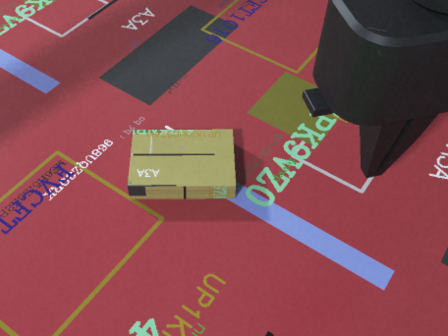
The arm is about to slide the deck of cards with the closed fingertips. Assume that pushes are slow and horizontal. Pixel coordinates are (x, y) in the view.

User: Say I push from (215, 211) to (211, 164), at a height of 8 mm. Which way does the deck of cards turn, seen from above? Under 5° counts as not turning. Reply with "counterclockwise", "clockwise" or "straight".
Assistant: counterclockwise

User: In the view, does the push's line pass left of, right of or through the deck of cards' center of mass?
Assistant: Right of it

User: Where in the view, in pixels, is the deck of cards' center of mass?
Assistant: (182, 163)
